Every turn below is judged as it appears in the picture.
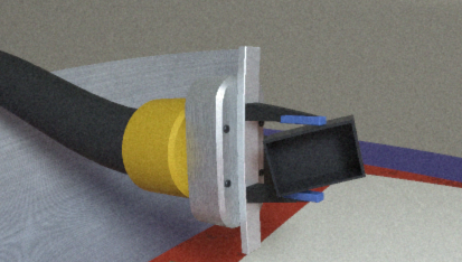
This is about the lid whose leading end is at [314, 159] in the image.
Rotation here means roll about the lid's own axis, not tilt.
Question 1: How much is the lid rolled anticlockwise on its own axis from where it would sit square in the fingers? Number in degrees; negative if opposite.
15
